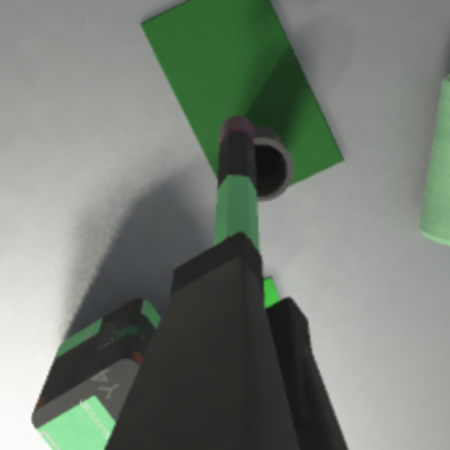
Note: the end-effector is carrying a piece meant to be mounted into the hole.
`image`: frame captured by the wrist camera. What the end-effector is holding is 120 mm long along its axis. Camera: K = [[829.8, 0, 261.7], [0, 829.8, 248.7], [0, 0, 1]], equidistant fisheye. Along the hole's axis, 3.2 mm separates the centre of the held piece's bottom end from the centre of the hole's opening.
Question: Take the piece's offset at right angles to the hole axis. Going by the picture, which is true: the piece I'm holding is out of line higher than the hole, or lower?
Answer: higher

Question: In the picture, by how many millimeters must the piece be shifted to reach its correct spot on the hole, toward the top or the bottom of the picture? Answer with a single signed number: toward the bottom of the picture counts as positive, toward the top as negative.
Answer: +12.1 mm

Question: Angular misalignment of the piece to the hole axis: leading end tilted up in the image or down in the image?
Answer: Up

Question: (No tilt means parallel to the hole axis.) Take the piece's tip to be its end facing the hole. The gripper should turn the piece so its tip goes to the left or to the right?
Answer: So the tip goes to the left.

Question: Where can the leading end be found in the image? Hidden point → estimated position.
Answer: (236, 130)

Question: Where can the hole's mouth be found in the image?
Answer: (261, 169)

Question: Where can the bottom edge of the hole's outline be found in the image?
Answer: (261, 195)

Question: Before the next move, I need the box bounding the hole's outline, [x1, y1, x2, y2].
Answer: [235, 144, 287, 195]

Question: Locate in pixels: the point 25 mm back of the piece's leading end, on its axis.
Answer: (236, 163)

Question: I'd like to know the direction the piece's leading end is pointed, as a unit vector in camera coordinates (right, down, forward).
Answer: [-0.03, -0.47, 0.88]

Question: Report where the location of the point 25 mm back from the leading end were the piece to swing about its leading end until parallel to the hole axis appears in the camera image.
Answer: (240, 143)

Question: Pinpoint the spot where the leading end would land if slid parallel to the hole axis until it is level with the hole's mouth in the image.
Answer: (236, 128)
